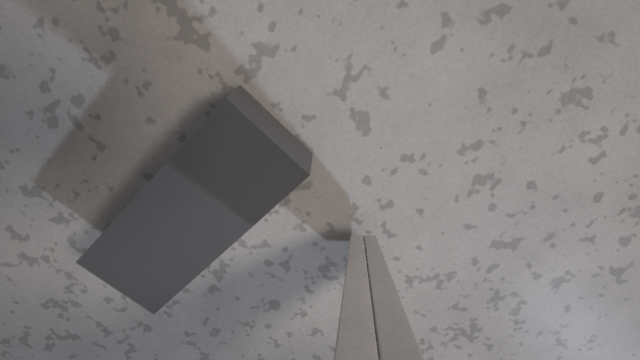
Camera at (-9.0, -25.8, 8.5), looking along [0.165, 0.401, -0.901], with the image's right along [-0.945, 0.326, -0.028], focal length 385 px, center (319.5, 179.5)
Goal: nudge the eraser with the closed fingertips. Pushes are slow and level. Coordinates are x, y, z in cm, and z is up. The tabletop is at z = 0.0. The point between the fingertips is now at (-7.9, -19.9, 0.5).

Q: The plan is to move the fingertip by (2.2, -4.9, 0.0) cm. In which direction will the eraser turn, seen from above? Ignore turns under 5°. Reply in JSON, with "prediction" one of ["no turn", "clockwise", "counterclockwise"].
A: {"prediction": "counterclockwise"}

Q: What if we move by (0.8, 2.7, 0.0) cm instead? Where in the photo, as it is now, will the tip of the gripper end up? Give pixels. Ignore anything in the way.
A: (360, 331)

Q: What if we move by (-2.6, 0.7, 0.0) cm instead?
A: (470, 247)
